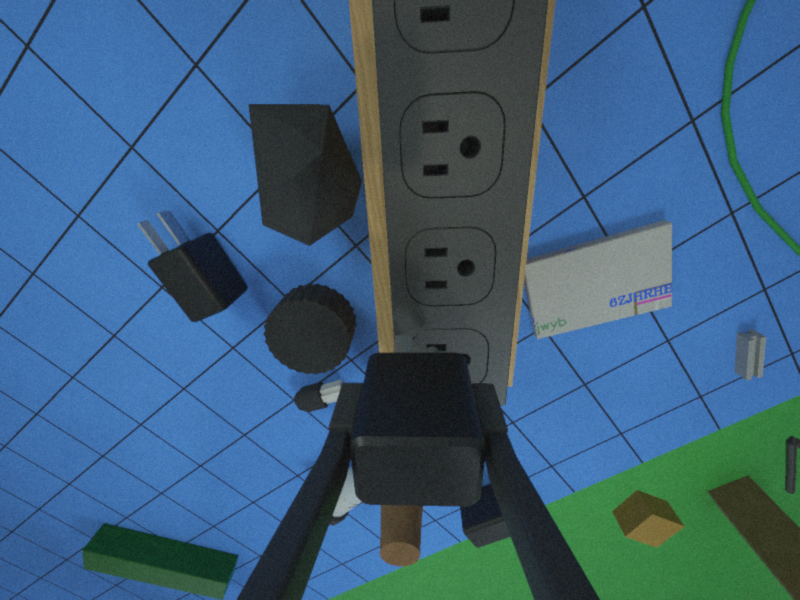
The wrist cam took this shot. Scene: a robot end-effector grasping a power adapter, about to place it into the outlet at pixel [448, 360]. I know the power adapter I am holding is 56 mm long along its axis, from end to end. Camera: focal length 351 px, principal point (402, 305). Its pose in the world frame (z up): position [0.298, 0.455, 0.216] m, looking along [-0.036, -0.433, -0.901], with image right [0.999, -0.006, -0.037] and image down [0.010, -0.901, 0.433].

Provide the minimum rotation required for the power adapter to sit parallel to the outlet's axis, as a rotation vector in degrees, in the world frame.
[0, 0, 0]
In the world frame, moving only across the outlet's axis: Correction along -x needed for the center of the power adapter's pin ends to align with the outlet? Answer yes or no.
no
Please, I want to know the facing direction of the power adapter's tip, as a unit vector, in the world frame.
[0.00, 0.00, -1.00]
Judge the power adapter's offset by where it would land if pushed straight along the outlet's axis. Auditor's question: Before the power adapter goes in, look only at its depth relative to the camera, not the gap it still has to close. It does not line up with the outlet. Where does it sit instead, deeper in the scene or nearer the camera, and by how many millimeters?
Nearer the camera, 11 mm
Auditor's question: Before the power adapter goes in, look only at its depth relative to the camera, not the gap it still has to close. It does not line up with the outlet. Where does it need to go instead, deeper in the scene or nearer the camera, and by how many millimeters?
Deeper in the scene, 11 mm
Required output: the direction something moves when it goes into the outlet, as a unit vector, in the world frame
[0.00, 0.00, -1.00]
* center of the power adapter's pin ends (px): (417, 350)
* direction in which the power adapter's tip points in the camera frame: [0.04, -0.43, 0.90]
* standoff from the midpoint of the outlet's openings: 8 mm
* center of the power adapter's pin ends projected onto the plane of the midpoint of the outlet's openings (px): (417, 340)
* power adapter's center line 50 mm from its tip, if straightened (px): (417, 456)
